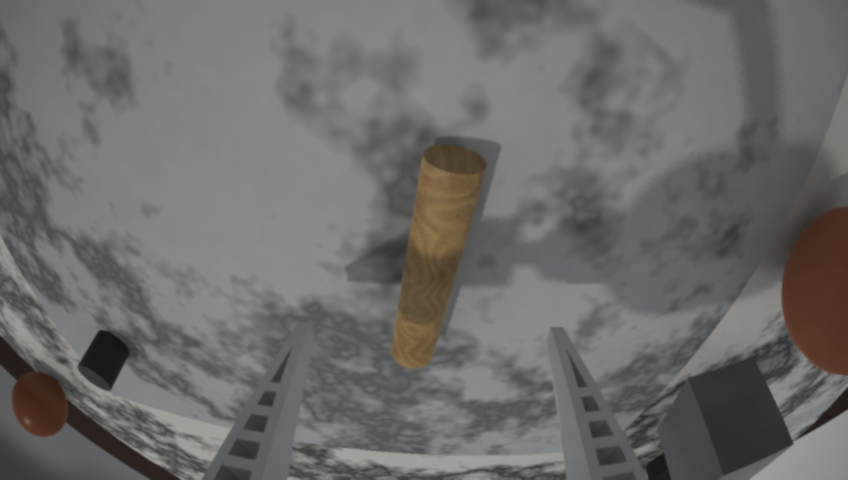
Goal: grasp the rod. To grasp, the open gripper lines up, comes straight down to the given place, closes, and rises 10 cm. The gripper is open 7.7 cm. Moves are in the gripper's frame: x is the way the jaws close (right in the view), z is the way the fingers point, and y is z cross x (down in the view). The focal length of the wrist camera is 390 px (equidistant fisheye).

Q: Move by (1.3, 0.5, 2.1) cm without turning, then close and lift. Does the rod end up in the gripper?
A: Yes.

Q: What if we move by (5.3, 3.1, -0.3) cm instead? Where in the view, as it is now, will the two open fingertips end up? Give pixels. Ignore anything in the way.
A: (468, 392) and (649, 379)

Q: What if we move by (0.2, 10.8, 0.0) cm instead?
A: (360, 452) and (502, 454)

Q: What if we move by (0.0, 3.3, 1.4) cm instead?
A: (336, 354) and (523, 357)

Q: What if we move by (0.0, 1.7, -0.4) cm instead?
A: (320, 370) and (539, 373)

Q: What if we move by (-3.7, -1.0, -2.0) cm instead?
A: (184, 350) and (436, 371)

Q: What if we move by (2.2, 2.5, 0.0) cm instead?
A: (383, 376) and (585, 373)
